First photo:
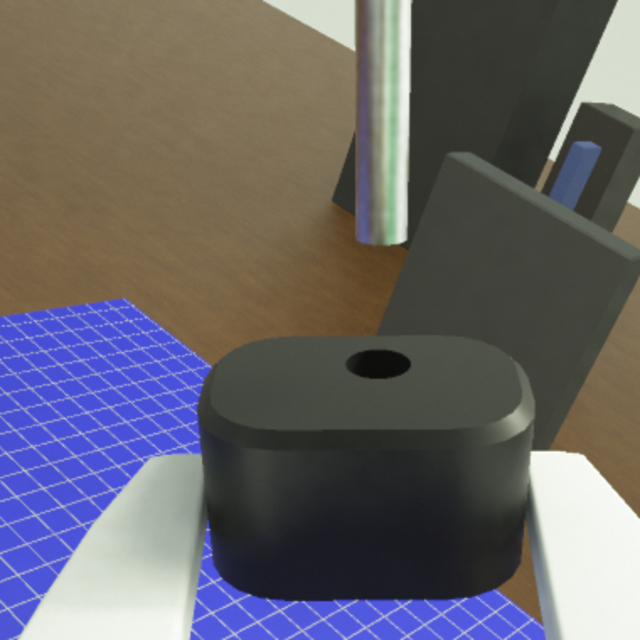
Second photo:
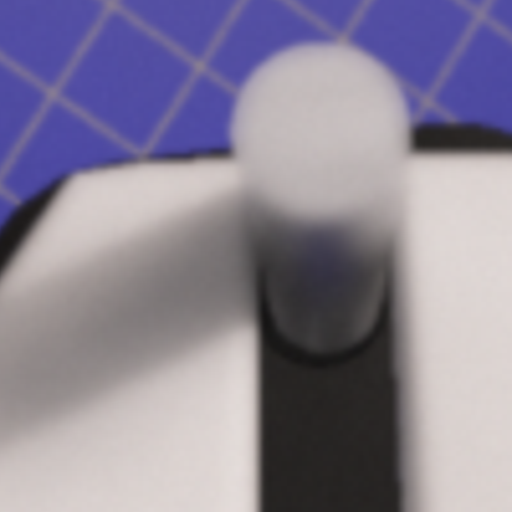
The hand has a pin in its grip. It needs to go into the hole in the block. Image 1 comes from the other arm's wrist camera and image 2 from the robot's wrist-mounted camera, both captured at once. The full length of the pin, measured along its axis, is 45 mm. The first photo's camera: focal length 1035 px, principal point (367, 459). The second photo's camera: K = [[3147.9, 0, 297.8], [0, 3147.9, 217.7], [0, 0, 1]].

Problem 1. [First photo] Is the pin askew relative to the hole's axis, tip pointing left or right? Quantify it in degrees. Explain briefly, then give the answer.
Tip at (381, 237)
10 mm back along its center line: (382, 107)
If it were straight, that would be at (381, 109)
The difference has a component of 0.6 px right
At about 13.32 px/mm, that's 0.6 / 13.32 = 0.0 mm
Its tail end leans asin(0.0 / 10) = 0° that way
So: 0°
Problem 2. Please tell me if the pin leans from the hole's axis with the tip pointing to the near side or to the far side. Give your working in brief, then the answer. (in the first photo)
If it were straight, the pin would be seen about 70° from end-on
It's seen about 74° from end-on
Its tail end leans 74 - 70 = 4° to the far side, so its tip points to the near side
So: Near side
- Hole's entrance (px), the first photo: (378, 363)
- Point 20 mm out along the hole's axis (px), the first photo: (378, 126)
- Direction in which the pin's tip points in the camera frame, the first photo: [0.00, 0.89, 0.46]
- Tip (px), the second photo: (325, 298)
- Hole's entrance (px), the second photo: (318, 299)
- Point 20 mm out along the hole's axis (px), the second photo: (318, 295)
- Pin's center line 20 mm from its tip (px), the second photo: (323, 242)
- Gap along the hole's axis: 11.3 mm
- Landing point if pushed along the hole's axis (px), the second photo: (324, 300)
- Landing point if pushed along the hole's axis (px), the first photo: (381, 364)
